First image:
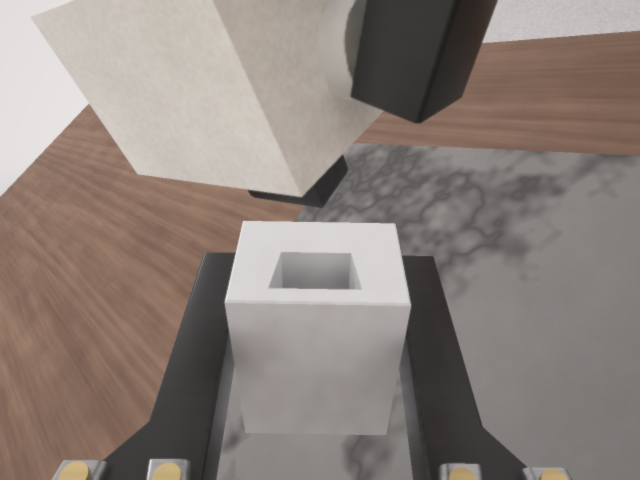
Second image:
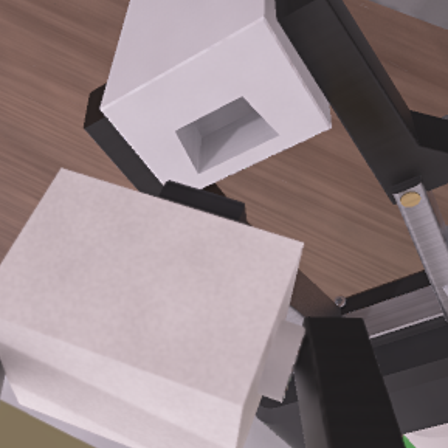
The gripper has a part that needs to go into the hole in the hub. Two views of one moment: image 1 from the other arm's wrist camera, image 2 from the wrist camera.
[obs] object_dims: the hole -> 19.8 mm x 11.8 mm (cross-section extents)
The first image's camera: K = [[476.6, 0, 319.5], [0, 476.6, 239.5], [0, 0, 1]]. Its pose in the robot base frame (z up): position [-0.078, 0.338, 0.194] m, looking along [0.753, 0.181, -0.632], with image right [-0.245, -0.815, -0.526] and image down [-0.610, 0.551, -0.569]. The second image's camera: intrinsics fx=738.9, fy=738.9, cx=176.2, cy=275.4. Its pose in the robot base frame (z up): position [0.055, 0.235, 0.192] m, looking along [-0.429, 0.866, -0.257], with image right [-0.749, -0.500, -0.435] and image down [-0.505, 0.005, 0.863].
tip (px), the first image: (302, 186)
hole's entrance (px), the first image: (315, 269)
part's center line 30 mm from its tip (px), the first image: (233, 29)
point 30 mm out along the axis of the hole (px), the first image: (317, 146)
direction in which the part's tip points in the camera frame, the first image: [0.34, 0.74, 0.58]
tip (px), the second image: (206, 208)
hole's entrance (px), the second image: (222, 135)
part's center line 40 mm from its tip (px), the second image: (118, 393)
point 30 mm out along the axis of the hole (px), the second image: (216, 233)
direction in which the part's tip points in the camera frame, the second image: [0.37, -0.79, 0.49]
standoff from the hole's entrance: 21.6 mm
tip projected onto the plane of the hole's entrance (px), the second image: (211, 140)
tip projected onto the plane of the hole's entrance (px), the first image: (303, 269)

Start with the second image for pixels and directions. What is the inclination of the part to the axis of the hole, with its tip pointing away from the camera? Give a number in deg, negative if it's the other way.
-12.0

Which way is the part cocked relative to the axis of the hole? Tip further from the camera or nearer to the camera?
nearer

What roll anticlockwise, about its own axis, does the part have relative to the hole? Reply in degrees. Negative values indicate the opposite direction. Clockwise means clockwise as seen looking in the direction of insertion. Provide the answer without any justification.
-36.1

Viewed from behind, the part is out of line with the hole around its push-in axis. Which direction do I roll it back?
Counterclockwise

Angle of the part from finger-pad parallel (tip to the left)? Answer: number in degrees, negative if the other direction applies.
-21.6

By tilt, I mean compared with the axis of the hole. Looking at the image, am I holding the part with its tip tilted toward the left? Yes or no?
No

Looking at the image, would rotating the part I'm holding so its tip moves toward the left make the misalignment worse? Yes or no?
No

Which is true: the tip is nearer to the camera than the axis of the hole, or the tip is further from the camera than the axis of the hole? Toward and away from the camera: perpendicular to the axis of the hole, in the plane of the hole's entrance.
further
